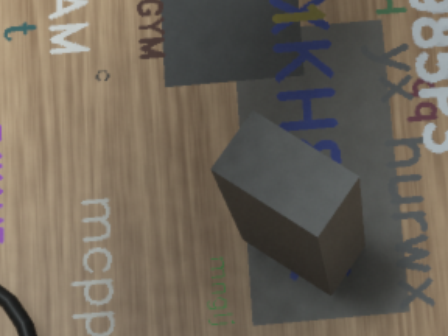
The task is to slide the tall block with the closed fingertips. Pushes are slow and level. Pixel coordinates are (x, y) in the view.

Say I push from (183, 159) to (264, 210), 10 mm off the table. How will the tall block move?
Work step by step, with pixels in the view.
In the view, it goes mostly right.
The center of mass is at (295, 211). Projected to the push's height, it's at (302, 235).
The push's line passes through the center of mass.
Pushing right, through the center of mass, slides it with almost no turn.
Answer: It slides along with almost no turn.
